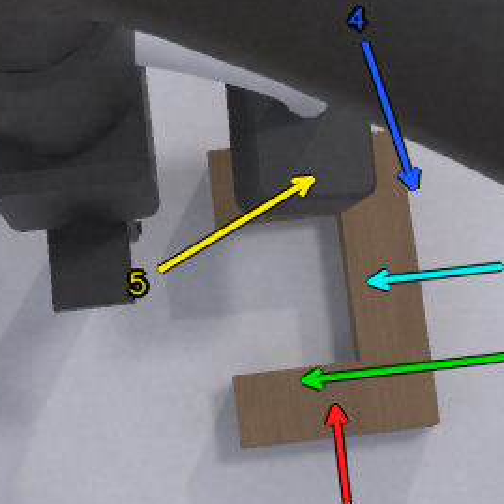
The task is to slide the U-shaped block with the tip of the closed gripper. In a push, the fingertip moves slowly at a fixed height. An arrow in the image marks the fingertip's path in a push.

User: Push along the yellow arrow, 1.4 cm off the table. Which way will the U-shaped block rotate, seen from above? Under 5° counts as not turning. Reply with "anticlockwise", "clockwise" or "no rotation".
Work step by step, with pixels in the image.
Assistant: The push goes from (160, 269) to (311, 179).
In the image, it goes mostly right.
The center of mass is at (337, 286).
The push's line passes above the center of mass.
Pushing right, above the center of mass, turns it clockwise.
Answer: clockwise
